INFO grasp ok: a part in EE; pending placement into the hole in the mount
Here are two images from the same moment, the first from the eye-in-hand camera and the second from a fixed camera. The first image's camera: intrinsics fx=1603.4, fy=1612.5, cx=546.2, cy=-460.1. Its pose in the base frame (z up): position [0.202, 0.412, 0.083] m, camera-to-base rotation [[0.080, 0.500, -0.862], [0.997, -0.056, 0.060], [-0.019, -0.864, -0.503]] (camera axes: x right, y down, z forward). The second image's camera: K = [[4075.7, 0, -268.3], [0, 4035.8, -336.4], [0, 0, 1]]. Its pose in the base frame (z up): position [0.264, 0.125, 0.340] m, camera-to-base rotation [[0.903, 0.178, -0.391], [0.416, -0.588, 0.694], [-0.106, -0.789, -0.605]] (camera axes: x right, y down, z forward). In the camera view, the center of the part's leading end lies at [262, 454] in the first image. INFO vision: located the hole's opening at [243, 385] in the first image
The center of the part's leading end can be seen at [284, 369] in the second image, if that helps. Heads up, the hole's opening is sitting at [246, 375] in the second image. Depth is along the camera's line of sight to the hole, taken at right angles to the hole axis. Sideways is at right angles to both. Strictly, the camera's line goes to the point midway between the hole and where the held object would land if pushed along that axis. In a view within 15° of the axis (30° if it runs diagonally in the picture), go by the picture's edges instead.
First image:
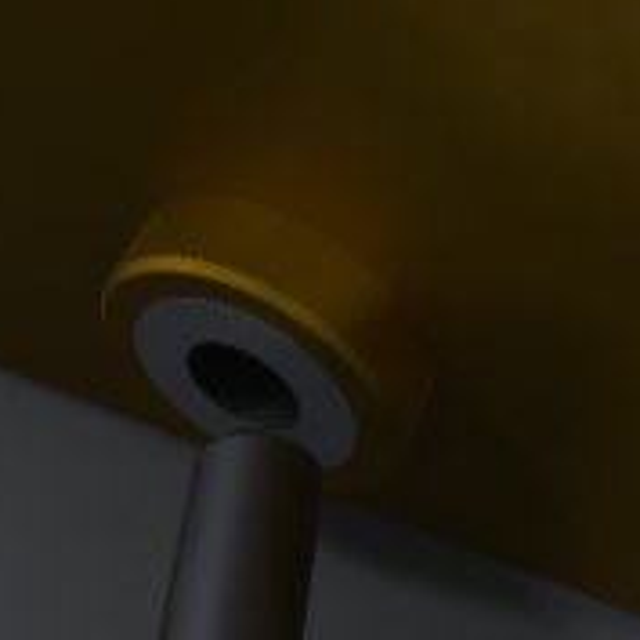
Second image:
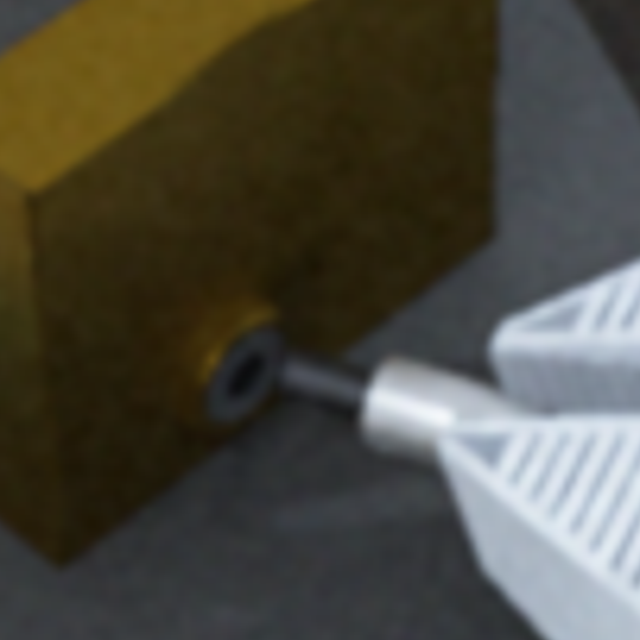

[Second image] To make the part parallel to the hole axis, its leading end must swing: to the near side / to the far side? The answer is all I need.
far side
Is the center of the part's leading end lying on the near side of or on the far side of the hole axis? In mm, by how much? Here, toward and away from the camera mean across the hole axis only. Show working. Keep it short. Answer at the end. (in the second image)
The second image: leading end at [284, 369], hole at [246, 375]
The first image: leading end at [262, 454], hole at [243, 385]
Let g be the gap along the axis, d the offset away from the second image's camera, and s the offset downward in the second image
s ≈ -2.9 mm
In the second image it looks 2.8 mm out along the axis: 0.88 g + 0.48 d = 2.8
In the first image it looks 2.1 mm across the axis (right is positive): 0.82 d - 0.57 s = 2.1
Solving: g = 2.9 mm, d = 0.5 mm
Answer: far side, 0.5 mm
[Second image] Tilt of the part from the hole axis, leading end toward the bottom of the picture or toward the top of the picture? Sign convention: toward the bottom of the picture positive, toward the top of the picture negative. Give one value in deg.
17
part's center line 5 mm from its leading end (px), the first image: [240, 579]
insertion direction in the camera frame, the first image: [0.35, -0.48, 0.81]
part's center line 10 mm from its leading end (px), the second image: [373, 398]
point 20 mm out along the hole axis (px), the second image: [387, 477]
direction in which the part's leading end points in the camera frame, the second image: [-0.86, -0.22, 0.47]
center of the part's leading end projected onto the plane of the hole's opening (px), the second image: [264, 355]
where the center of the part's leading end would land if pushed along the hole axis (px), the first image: [295, 391]
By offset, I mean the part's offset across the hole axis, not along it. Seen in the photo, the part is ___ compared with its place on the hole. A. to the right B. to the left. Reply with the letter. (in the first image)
A
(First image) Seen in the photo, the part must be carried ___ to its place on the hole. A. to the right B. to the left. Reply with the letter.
B
